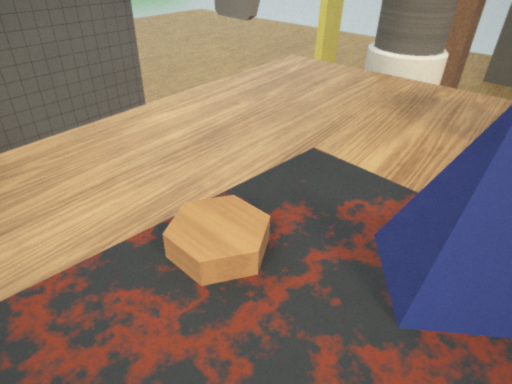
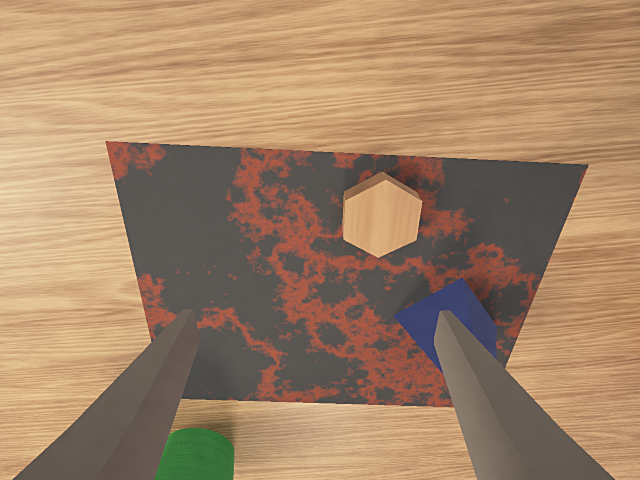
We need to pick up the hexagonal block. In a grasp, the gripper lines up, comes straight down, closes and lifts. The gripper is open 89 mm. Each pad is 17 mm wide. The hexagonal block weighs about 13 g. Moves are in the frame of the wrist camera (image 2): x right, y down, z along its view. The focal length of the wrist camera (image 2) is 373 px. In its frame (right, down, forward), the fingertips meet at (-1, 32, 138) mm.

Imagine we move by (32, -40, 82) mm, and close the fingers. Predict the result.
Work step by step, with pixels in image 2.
Open fingertips: (297, 225) and (447, 226)
Their height above the table: 7 mm
Way in: clear.
The fingers overlap it by 7 mm from their tips.
Width at the pads: 42 mm
Once gripped, the pads press on it head-on.
Weight: about 13 g
Center of mass: (380, 215), 7 mm horizontally from the middle of where it's gripped
The pads can hold that.
Answer: It's held firmly, and lifts cleanly.

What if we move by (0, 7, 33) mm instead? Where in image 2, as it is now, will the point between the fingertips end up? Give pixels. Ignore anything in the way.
(317, 323)

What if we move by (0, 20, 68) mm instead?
(318, 333)

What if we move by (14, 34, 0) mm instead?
(355, 417)

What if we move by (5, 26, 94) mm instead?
(327, 332)

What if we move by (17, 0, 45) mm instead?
(353, 304)

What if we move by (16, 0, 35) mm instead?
(351, 307)

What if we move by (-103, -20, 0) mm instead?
(39, 271)

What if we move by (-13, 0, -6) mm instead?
(281, 329)
